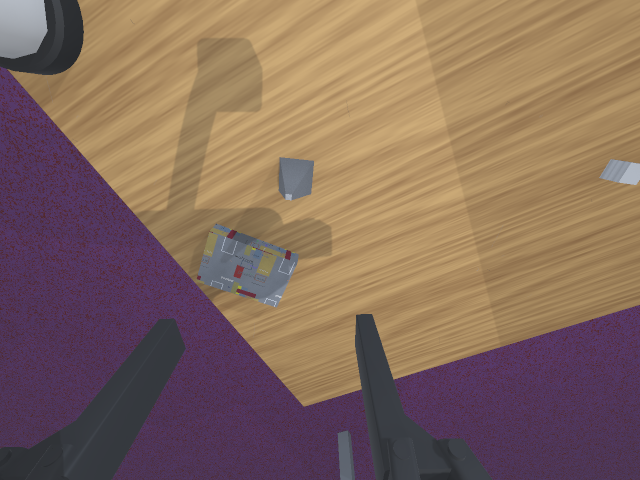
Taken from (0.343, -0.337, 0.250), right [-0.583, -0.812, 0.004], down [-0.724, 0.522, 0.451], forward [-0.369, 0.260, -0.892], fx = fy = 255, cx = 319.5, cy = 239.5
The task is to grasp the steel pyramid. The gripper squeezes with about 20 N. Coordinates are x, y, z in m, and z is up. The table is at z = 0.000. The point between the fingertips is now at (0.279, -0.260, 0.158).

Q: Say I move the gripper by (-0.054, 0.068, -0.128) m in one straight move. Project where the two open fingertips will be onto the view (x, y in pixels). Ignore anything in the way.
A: (234, 298) and (313, 296)

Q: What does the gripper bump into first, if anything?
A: Nothing

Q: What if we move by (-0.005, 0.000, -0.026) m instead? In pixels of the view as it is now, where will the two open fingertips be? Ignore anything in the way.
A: (208, 305) and (354, 301)

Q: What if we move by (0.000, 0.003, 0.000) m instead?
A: (176, 336) and (350, 332)

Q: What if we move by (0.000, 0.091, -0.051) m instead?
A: (132, 333) and (244, 330)

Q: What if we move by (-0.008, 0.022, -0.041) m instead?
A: (197, 307) and (325, 304)
